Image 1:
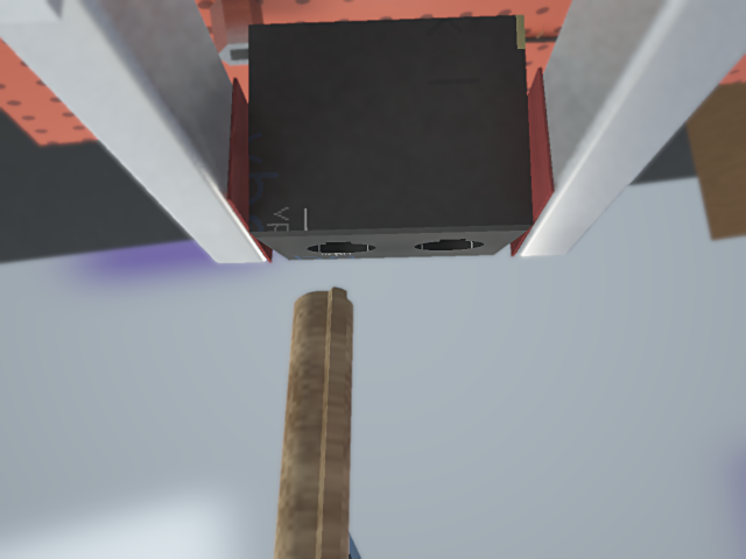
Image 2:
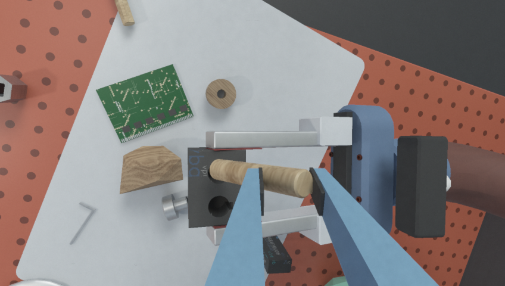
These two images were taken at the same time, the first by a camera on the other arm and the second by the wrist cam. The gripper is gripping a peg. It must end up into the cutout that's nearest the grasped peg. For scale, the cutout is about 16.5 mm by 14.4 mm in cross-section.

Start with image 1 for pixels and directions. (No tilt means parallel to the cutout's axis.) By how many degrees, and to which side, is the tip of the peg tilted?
3° to the right
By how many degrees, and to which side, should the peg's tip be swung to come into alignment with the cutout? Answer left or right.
3 degrees, left
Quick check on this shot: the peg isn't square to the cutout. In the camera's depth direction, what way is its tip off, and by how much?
Away from the camera, 27°
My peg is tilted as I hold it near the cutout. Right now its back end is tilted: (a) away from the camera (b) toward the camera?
b
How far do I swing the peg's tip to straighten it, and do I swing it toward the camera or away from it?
27°, toward the camera
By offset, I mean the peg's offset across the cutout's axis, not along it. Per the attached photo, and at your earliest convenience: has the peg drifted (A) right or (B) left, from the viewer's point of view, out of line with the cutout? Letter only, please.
B
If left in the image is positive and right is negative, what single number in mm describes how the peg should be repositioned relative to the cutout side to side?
-3.8 mm
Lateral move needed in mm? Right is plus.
3.8 mm
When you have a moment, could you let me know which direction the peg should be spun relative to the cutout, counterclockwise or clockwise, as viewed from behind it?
Counterclockwise
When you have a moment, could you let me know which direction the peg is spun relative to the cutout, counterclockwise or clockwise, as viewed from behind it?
Clockwise
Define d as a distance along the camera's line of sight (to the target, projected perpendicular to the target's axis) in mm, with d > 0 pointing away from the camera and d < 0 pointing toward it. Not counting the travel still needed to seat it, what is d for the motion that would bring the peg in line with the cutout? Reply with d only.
-2.4
